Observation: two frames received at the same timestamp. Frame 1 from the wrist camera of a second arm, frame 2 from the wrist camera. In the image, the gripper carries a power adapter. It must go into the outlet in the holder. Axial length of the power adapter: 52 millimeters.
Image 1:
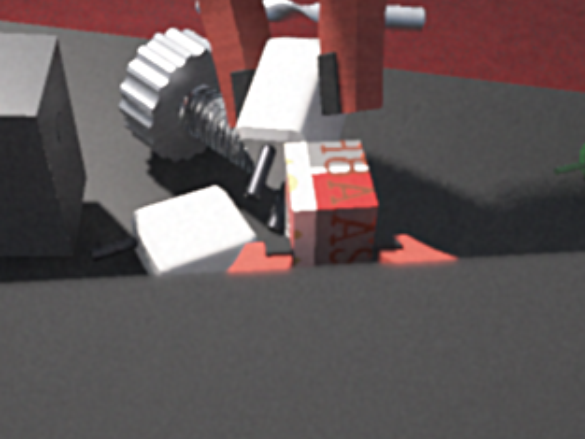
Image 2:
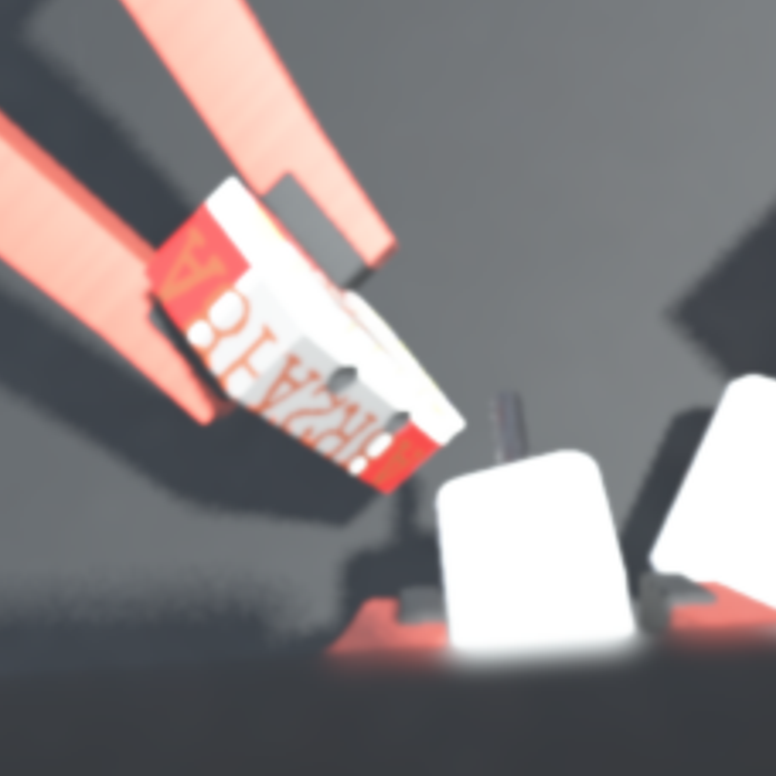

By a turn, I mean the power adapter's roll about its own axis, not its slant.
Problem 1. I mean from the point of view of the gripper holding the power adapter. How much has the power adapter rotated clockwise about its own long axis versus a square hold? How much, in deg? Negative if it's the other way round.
-15
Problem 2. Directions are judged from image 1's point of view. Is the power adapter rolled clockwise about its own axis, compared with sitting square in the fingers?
Yes
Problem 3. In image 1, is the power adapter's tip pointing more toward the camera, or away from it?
Toward
